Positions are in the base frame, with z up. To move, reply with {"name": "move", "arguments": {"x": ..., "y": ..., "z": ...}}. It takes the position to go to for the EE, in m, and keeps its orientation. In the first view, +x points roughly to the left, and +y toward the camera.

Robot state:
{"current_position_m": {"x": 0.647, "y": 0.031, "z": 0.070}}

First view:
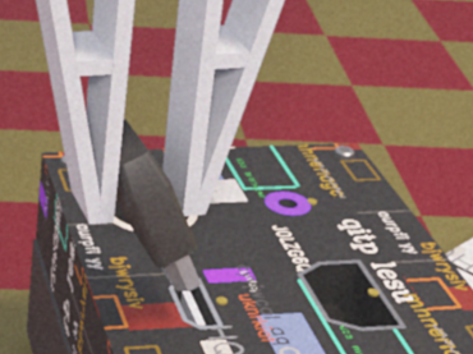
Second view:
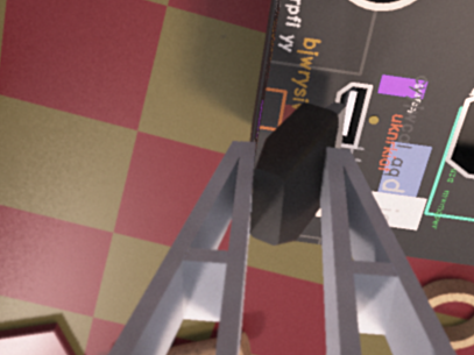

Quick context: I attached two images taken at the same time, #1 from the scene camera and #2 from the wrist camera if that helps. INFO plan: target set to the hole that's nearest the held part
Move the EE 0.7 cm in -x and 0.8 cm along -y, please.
{"name": "move", "arguments": {"x": 0.640, "y": 0.023, "z": 0.070}}

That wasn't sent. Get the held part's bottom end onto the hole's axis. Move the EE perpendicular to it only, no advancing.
{"name": "move", "arguments": {"x": 0.643, "y": 0.030, "z": 0.070}}
